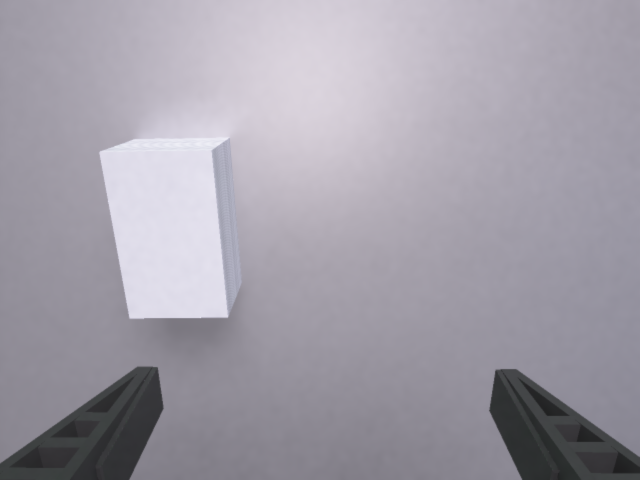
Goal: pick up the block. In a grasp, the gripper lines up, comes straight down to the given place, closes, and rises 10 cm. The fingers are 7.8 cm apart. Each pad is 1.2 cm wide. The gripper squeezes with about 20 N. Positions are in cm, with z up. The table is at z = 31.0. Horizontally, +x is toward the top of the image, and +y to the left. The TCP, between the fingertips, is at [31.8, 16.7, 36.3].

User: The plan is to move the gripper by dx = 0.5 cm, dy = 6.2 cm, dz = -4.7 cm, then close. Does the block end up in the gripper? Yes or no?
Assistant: Yes

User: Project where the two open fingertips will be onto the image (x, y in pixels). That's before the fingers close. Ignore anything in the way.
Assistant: [20, 280] and [256, 281]

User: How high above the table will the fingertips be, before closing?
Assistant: 0.7 cm

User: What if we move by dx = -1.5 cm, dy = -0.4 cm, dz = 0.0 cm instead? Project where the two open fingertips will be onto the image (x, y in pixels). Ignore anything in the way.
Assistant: [184, 437] and [500, 440]

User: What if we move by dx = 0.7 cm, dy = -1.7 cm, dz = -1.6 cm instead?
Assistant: [243, 327] and [541, 329]

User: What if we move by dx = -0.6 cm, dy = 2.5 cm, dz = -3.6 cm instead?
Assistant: [123, 328] and [371, 329]

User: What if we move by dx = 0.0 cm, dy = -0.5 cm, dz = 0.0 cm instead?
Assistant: [182, 387] and [512, 390]

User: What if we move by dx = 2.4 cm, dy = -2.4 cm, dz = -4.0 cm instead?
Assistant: [276, 236] and [538, 237]
